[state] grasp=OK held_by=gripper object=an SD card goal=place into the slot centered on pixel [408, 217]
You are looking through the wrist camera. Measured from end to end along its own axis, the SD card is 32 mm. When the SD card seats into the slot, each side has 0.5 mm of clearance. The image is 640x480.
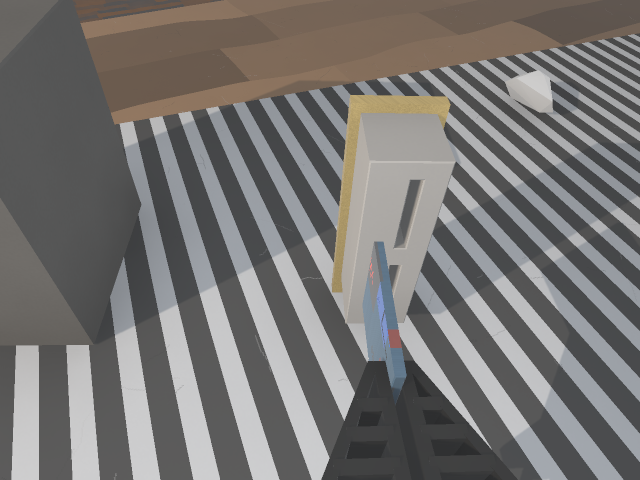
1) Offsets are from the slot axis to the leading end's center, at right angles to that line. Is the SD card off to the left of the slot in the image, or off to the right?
It's off to the left.

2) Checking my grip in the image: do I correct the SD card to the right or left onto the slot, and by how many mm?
Right, 11.5 mm
